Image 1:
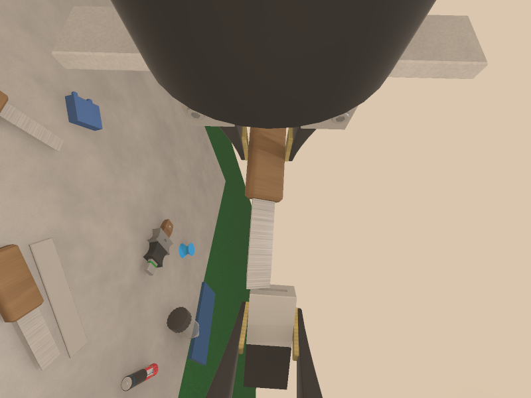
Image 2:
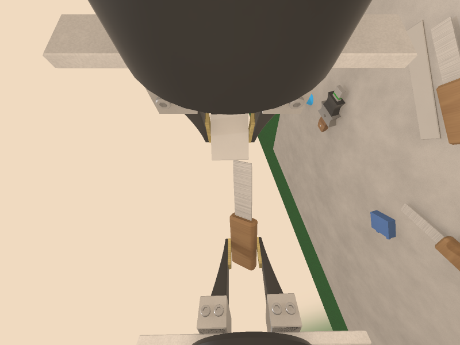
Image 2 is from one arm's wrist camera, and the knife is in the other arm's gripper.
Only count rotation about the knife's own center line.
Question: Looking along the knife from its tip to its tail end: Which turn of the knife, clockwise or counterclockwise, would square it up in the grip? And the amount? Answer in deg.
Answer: counterclockwise, 31°
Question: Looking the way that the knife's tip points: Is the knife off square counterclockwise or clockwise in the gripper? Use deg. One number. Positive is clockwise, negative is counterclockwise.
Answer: -31
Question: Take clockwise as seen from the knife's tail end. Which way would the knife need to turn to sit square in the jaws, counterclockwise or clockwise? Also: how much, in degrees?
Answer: clockwise, 31°
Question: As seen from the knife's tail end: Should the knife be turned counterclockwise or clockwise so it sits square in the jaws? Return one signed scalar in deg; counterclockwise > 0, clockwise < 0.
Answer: -31
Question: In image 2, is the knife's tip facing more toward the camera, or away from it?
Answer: toward
